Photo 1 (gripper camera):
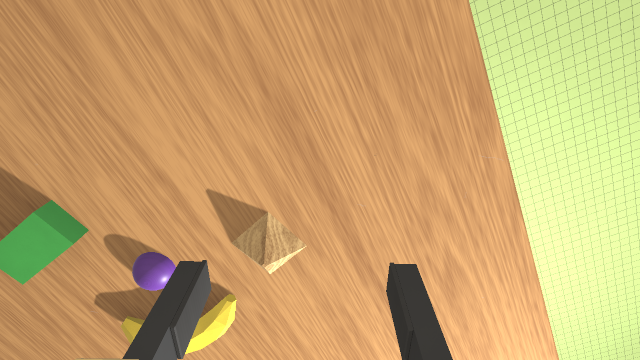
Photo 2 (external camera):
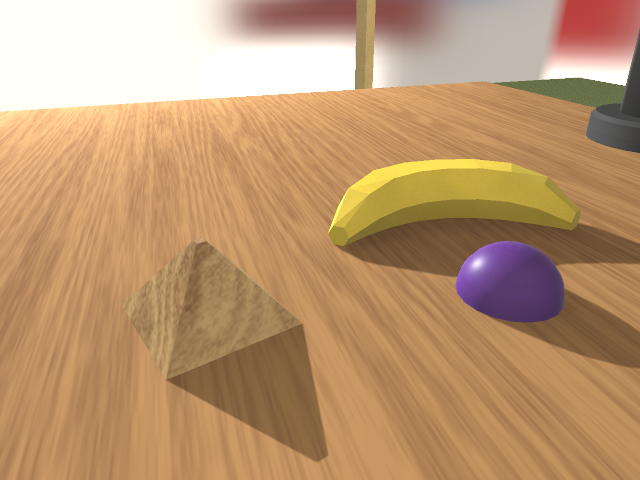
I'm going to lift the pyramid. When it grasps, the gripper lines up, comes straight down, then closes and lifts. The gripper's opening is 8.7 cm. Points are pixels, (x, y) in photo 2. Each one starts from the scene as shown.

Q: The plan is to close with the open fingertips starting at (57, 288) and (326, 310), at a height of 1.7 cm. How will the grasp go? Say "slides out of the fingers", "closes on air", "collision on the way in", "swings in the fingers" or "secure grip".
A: slides out of the fingers

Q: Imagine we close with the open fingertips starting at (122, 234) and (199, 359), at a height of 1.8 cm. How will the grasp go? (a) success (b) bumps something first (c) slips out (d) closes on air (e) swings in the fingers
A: c
